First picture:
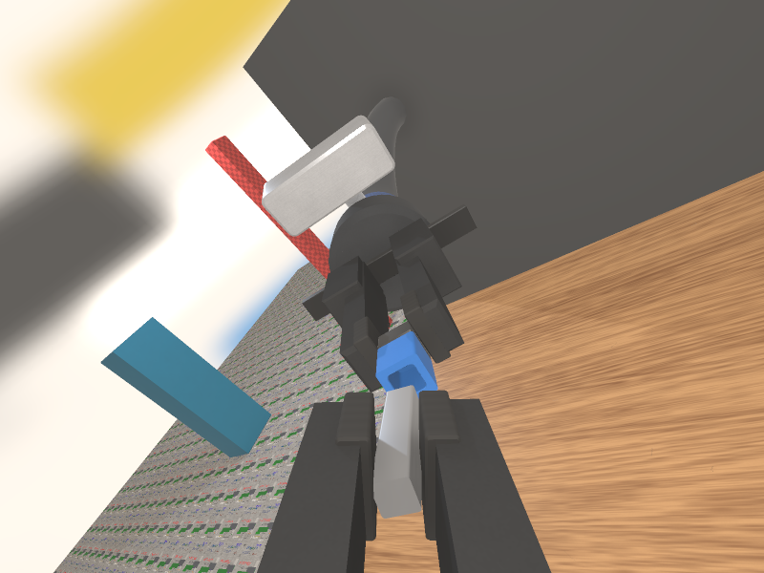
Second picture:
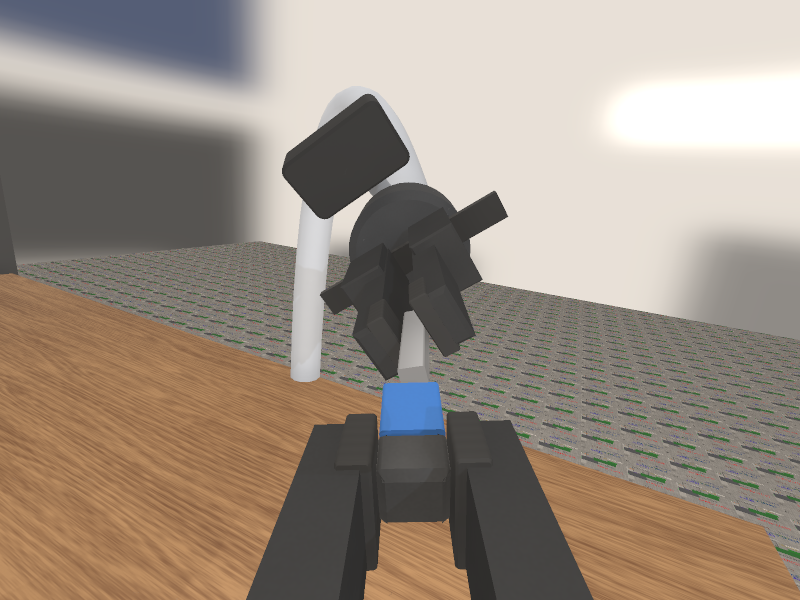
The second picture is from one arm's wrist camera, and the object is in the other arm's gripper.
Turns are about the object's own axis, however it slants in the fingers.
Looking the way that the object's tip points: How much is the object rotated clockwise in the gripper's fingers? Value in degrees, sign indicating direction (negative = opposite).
-18
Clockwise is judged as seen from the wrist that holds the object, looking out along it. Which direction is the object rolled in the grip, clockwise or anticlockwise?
Anticlockwise
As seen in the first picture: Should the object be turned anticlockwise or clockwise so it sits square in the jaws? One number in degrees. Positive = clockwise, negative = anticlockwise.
18
